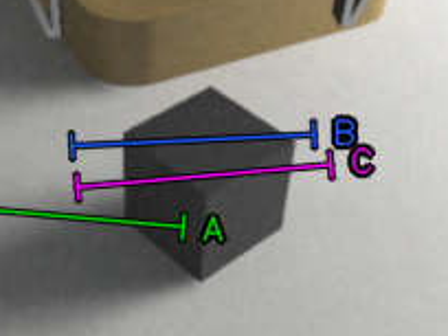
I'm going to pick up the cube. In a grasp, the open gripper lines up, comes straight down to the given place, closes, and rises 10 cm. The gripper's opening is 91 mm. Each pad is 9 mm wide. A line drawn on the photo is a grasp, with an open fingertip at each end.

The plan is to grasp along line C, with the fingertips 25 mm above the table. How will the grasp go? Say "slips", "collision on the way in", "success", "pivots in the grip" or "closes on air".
success
